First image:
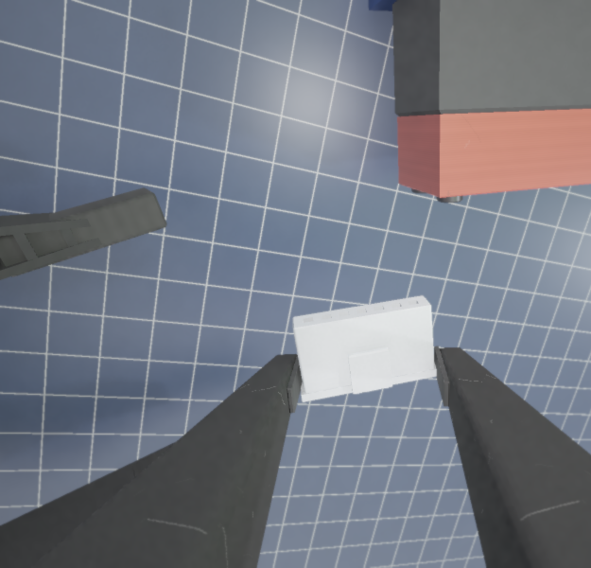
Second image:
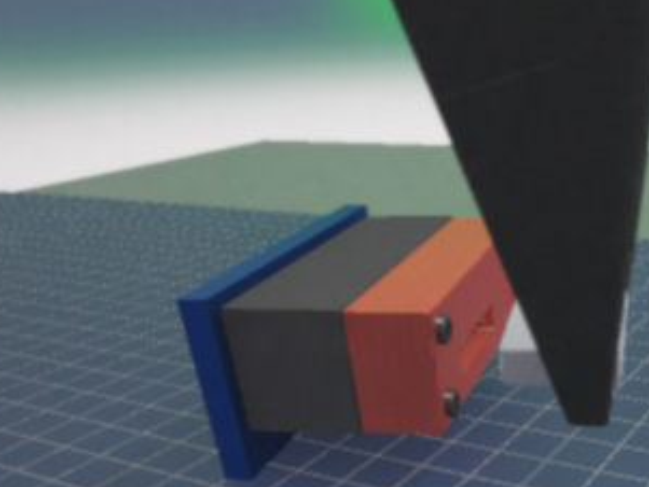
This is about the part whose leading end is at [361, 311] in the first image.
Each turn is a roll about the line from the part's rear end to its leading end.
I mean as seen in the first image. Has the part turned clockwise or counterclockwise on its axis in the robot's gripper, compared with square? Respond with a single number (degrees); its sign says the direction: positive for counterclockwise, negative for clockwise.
+10
